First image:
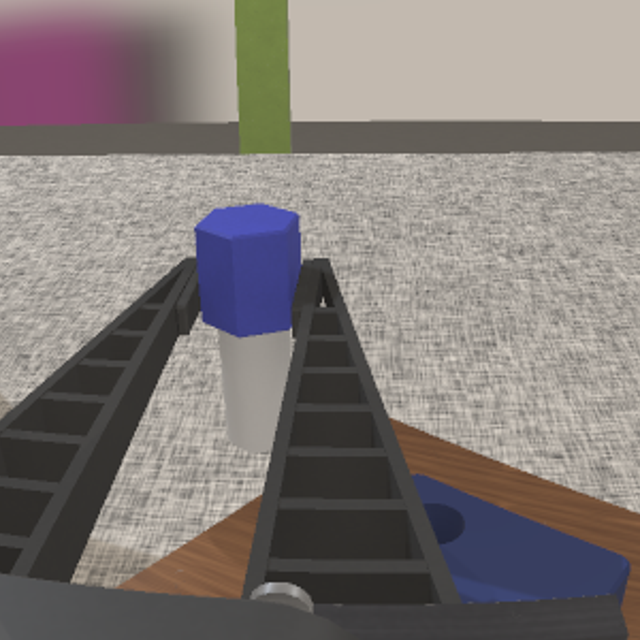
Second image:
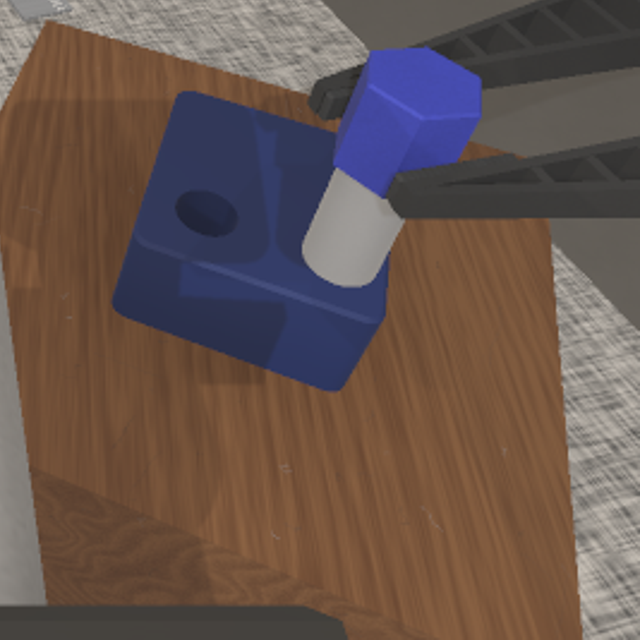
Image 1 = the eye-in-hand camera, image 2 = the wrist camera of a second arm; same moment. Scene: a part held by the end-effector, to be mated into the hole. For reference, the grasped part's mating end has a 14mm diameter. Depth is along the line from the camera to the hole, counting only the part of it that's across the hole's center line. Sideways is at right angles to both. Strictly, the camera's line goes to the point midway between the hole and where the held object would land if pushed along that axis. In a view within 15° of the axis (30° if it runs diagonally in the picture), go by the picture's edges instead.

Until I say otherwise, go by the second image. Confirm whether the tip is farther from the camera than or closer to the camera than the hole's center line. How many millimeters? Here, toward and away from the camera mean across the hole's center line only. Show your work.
The second image: tip at [339, 257], hole at [206, 212]
The first image: tip at [261, 433], hole at [432, 523]
Let g be the gap along the axis, d the offset away from the second image's camera, and s the offset to the right in the second image
s ≈ 27.5 mm
In the second image it looks 1.0 mm out along the axis: 0.71 g + 0.7 d - 0.05 s = 1.0
In the first image it looks 16.6 mm out along the axis: 0.75 g - 0.44 d - 0.49 s = 16.6
Solving: g = 26.4 mm, d = -23.4 mm
Answer: closer, 23.4 mm
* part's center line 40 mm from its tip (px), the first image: [249, 252]
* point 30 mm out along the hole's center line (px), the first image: [436, 414]
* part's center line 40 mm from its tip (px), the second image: [411, 109]
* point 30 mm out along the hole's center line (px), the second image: [240, 121]
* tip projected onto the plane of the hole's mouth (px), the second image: [298, 337]
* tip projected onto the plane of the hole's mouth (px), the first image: [270, 529]
